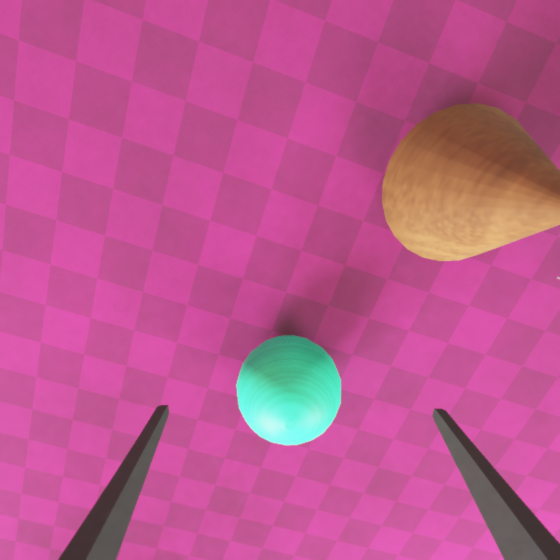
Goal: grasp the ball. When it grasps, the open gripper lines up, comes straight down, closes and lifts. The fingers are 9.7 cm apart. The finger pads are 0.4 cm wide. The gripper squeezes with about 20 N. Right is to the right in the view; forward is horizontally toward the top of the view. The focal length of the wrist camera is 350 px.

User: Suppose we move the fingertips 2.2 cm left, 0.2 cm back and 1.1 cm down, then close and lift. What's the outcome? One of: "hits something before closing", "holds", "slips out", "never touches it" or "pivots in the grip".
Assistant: holds
